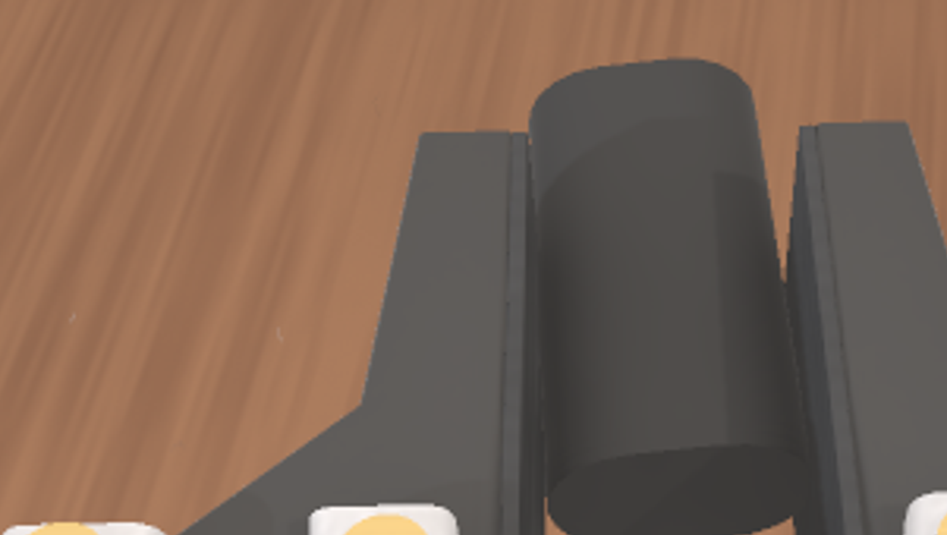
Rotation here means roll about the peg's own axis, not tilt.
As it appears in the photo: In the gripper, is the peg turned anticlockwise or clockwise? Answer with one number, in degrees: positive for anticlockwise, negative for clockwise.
+4
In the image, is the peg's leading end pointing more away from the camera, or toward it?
Away
